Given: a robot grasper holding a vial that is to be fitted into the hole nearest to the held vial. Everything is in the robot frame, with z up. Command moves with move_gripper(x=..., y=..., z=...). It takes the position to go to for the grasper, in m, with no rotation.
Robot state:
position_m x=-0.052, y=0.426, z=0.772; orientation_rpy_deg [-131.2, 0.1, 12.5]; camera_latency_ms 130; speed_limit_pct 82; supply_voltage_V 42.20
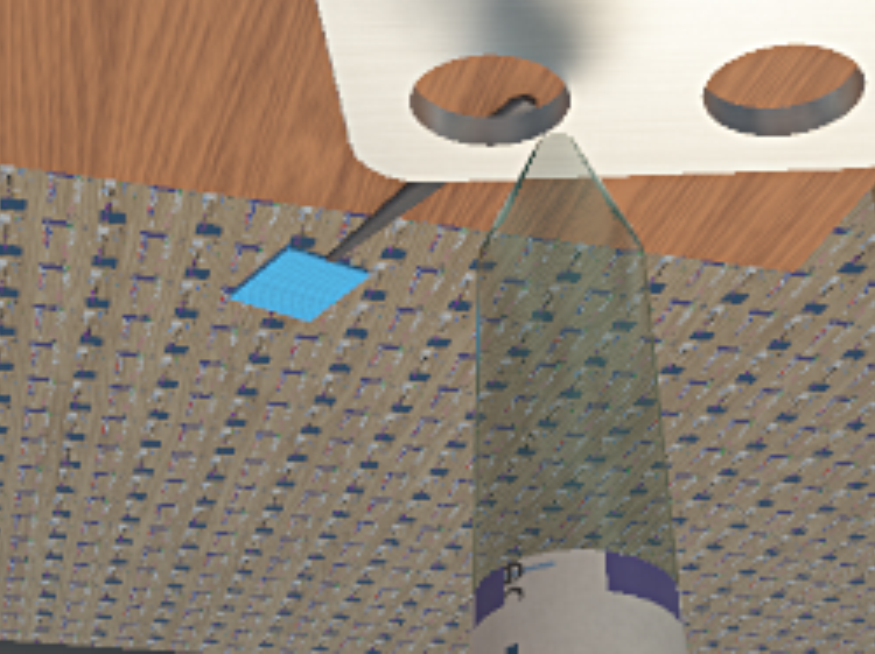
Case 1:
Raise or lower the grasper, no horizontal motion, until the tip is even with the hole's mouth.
move_gripper(x=-0.052, y=0.426, z=0.765)
